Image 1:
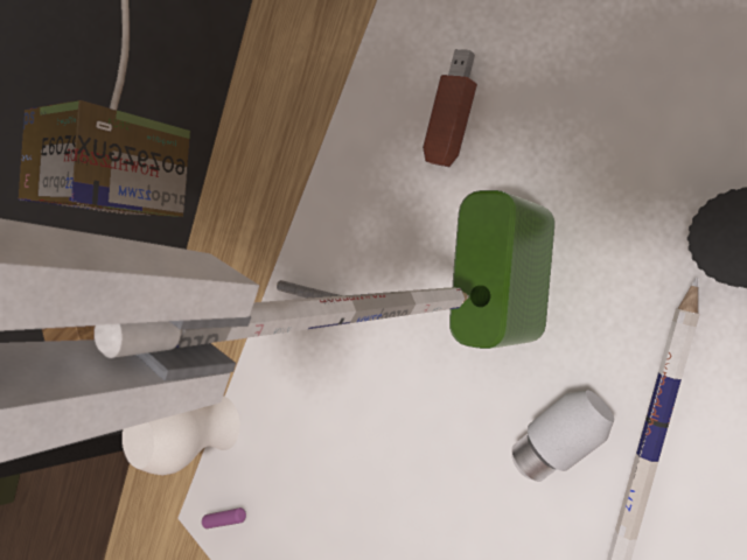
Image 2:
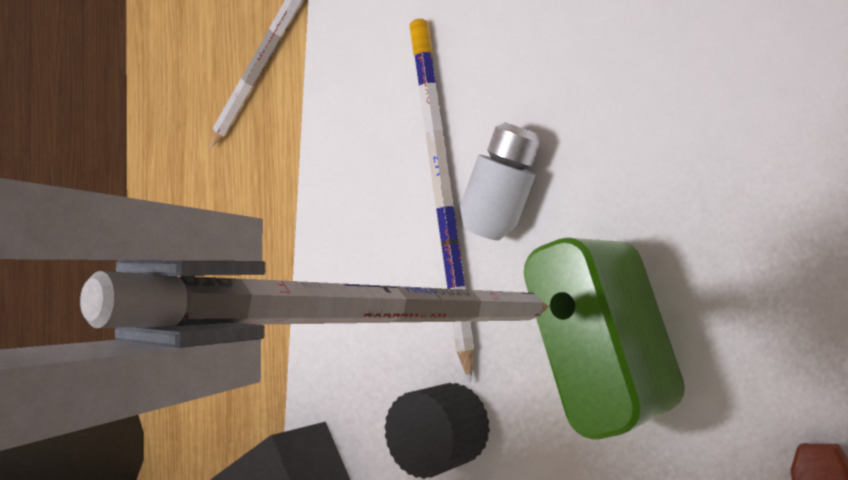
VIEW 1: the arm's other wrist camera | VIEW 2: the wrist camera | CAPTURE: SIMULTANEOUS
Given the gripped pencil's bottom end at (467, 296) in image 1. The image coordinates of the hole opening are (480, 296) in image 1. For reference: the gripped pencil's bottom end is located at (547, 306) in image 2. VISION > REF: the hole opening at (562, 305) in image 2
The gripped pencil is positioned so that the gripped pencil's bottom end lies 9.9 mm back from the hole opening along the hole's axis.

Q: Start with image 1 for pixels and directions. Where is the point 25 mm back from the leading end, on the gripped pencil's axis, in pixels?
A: (432, 300)

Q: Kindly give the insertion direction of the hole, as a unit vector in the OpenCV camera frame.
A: [0.58, 0.03, 0.81]

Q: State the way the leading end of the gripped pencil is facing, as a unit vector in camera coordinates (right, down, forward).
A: [0.59, -0.03, 0.81]

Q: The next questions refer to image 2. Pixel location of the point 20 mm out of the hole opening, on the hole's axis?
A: (530, 309)

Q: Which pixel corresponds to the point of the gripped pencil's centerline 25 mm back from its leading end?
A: (502, 306)

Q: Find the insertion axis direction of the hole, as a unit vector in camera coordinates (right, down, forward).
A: [0.58, 0.03, 0.81]

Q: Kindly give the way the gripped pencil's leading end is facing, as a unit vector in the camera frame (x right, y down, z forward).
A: [0.60, 0.08, 0.80]

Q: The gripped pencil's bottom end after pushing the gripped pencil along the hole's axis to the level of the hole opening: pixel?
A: (562, 305)

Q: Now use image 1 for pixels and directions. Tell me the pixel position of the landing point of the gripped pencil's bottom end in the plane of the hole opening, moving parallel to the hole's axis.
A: (480, 296)

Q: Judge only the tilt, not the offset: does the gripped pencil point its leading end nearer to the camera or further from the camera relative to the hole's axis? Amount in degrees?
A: 0°

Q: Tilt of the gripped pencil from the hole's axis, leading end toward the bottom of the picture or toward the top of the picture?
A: up

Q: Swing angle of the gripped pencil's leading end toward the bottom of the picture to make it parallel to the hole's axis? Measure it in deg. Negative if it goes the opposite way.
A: 3
